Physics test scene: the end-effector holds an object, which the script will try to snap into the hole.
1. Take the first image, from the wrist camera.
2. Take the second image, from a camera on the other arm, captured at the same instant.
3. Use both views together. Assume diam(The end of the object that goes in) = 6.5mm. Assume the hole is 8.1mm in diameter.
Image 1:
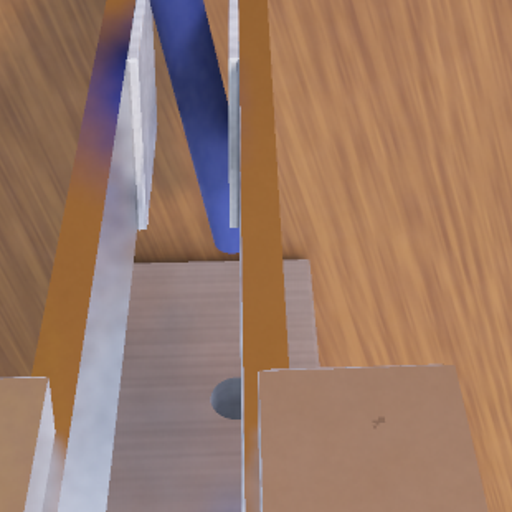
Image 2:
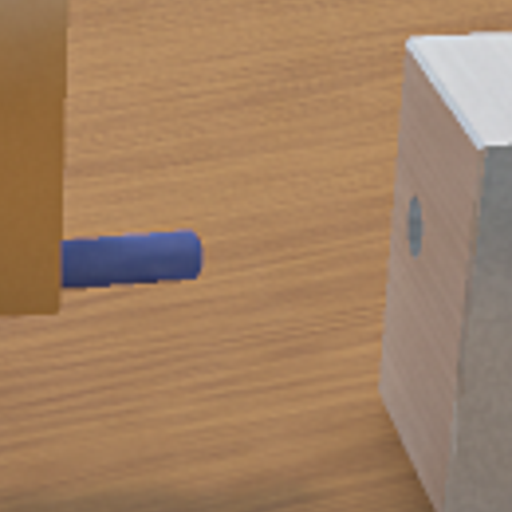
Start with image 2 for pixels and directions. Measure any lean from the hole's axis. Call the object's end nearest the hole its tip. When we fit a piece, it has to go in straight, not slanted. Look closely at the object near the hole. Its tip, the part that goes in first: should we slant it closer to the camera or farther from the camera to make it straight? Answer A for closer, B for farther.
A
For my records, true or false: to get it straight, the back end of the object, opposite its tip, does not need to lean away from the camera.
False
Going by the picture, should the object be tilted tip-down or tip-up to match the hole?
tip-down
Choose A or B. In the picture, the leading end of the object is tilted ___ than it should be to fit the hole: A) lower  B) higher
B
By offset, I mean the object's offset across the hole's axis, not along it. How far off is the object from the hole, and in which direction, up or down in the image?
2.3 mm down
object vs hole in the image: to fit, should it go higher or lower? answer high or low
high
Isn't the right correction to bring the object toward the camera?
Yes
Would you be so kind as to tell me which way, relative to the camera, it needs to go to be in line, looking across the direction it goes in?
Toward the camera
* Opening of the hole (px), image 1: (237, 398)
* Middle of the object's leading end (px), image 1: (237, 239)
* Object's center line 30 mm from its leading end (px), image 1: (193, 68)
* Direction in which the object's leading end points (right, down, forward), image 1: [0.15, 0.85, 0.51]
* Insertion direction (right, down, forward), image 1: [-0.03, 0.89, 0.46]
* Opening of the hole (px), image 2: (415, 226)
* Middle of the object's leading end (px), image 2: (195, 254)
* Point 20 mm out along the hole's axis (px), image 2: (263, 233)
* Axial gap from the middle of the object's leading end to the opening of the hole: 28.8 mm
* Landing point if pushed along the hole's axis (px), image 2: (413, 244)
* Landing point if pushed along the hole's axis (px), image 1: (237, 384)
